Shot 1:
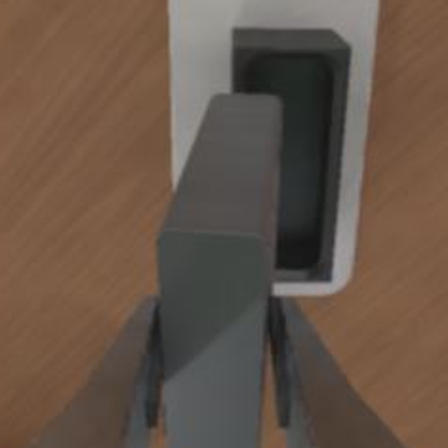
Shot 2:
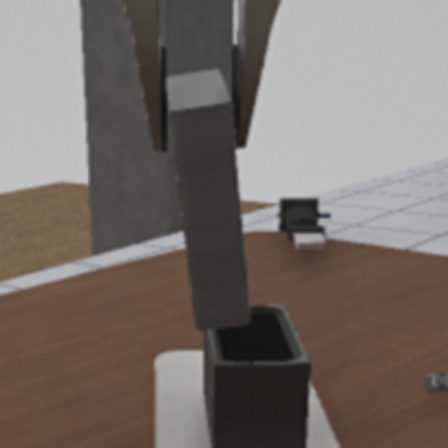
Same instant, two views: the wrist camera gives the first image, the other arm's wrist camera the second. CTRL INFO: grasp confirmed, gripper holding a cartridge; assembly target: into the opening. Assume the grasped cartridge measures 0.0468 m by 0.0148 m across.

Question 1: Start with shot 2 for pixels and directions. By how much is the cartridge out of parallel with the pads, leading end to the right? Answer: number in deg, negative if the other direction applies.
+7
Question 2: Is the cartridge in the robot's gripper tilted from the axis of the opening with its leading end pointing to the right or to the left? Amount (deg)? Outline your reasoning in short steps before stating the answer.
Leading end at (217, 296)
50 mm back along its center line: (198, 109)
If it were straight, that would be at (219, 104)
The difference has a component of 20.5 px to the left
At about 3.92 px/mm, that's 20.5 / 3.92 = 5.2 mm
Its back end leans asin(5.2 / 50) = 6° that way, so its leading end points to the right
=> 6° right
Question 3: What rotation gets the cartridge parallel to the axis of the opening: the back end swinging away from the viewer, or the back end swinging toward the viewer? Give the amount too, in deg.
7° away
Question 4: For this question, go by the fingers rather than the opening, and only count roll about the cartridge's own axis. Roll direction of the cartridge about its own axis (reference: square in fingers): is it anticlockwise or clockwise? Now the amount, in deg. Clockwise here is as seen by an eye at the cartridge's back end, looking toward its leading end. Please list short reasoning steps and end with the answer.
Across its leading end, its midline runs from (191, 299) to (243, 292)
Square in the fingers, that would run from (191, 299) to (243, 292)
So it's rolled about 0°
=> 0°
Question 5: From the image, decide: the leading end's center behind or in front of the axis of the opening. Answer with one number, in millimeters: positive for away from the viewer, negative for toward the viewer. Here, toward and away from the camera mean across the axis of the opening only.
-2.5
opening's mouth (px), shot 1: (286, 174)
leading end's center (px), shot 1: (243, 198)
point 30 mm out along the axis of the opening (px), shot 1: (300, 226)
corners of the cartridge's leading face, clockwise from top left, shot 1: (209, 92), (283, 95), (273, 289), (210, 285)
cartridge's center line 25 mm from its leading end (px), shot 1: (232, 260)
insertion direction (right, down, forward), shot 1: [0.00, -0.41, 0.91]
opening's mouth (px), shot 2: (252, 331)
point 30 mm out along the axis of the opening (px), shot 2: (254, 225)
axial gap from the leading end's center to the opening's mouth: 11.1 mm
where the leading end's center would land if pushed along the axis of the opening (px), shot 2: (217, 334)
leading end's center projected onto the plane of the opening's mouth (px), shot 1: (242, 180)
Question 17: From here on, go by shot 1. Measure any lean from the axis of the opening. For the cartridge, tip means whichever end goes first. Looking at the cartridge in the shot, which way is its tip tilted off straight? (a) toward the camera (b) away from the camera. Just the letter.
a
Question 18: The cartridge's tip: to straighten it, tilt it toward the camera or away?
Away, by 5°.
